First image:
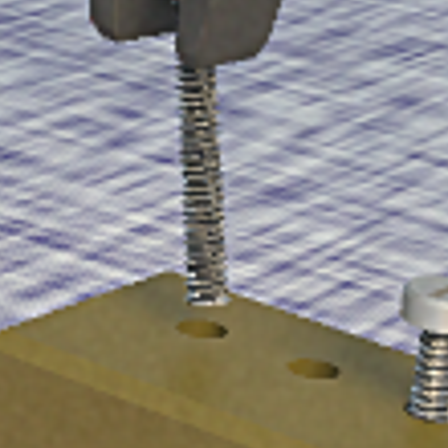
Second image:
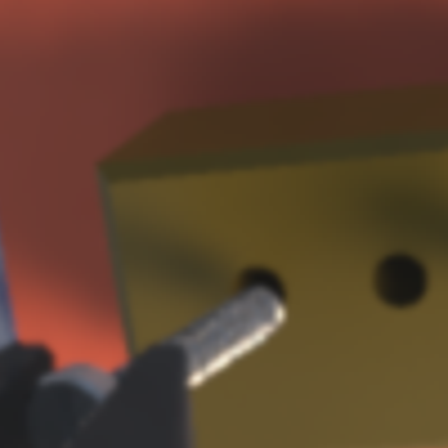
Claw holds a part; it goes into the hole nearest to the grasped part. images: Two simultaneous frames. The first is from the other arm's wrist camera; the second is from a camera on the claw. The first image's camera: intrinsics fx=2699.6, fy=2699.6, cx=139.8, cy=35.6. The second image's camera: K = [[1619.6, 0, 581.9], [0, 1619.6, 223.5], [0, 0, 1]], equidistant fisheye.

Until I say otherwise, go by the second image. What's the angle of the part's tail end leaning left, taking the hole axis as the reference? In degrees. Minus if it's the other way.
13

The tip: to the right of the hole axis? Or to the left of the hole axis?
Right

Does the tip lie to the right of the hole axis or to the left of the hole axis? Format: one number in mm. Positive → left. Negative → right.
-1

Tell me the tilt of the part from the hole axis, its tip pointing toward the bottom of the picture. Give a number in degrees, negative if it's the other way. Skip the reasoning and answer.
2

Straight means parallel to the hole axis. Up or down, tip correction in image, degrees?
Up 2°

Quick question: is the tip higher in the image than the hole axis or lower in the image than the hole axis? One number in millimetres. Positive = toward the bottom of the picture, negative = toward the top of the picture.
1

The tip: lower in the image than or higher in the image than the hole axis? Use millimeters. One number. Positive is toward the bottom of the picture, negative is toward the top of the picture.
1
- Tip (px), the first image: (207, 302)
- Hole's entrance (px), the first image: (202, 329)
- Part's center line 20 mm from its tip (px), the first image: (197, 78)
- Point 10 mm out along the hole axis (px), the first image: (214, 223)
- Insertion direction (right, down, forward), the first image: [-0.11, 0.96, 0.25]
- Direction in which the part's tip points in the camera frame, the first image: [0.05, 1.00, 0.07]
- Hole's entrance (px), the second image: (258, 293)
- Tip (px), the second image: (260, 310)
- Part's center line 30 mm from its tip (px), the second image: (71, 429)
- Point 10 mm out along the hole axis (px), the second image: (233, 330)
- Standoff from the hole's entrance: 3 mm
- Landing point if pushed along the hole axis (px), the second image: (267, 300)
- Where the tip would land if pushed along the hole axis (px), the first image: (204, 333)

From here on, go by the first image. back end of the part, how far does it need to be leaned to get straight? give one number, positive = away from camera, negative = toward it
-10°

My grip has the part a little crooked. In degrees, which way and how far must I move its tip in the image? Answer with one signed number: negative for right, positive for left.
9°

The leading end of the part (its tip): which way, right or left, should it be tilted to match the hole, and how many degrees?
Left, 9°
